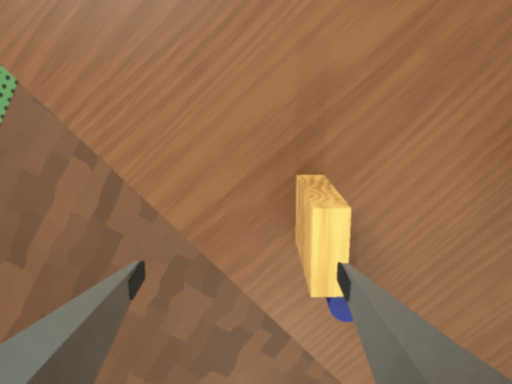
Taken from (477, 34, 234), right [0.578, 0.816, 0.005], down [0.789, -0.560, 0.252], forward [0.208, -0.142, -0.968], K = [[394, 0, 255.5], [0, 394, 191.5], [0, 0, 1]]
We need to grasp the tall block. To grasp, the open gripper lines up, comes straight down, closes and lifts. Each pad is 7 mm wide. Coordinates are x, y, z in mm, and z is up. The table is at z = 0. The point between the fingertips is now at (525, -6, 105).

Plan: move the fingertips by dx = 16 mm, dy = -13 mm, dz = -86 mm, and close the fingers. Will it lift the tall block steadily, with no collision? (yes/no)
no

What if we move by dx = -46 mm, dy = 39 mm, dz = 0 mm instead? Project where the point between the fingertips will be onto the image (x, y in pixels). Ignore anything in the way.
(256, 97)

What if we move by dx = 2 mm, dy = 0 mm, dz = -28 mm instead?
(245, 244)
